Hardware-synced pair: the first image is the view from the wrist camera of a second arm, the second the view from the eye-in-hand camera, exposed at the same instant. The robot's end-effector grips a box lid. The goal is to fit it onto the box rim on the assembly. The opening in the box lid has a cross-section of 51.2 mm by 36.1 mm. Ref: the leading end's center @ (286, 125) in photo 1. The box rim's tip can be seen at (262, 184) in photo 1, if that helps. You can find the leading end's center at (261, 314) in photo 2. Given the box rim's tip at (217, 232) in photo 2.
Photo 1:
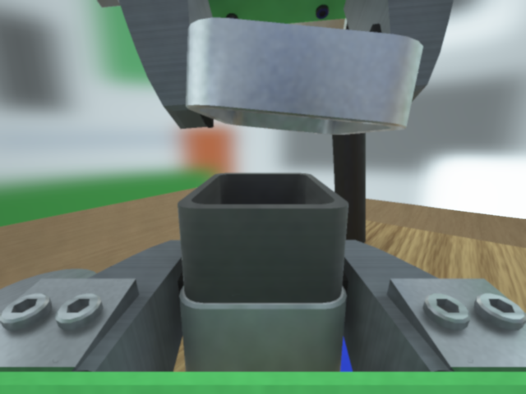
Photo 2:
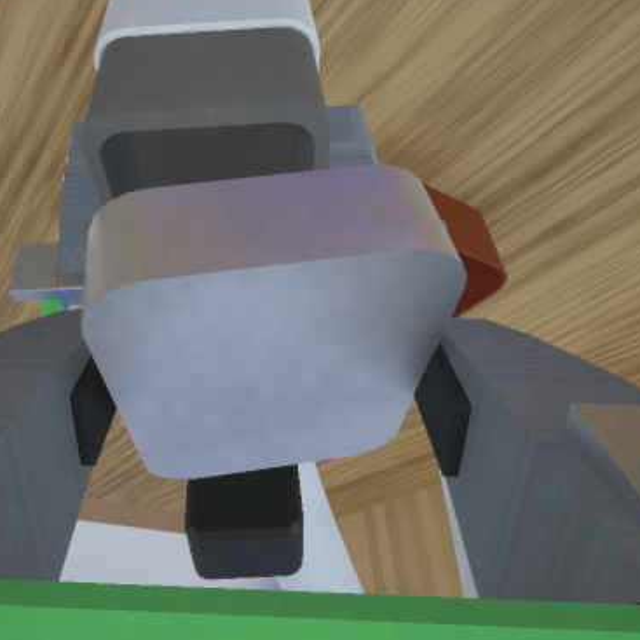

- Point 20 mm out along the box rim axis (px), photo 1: (262, 110)
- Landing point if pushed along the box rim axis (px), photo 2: (255, 233)
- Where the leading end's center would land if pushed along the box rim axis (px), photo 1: (285, 185)
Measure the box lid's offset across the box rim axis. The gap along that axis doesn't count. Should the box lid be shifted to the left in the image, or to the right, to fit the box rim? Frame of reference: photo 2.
It should be shifted to the left.
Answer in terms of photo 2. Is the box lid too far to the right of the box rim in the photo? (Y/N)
Y
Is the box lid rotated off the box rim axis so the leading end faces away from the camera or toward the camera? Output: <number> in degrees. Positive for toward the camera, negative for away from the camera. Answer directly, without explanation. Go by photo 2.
-0.7
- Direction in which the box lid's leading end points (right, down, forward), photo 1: [-0.09, 0.97, 0.22]
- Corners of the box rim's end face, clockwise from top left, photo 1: (169, 208), (216, 172), (309, 172), (356, 208)
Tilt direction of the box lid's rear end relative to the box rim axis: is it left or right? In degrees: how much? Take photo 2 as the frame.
5.4° right
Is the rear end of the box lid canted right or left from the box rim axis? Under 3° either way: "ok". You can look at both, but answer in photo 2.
Right
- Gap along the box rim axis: 16 mm
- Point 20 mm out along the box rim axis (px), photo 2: (217, 337)
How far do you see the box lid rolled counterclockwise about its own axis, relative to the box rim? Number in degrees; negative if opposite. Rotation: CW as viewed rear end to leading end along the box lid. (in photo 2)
-1.2
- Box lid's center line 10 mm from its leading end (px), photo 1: (291, 85)
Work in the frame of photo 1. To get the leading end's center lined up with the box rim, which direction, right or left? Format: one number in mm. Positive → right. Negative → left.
-6
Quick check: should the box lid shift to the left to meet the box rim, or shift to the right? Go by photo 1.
It should shift to the left.
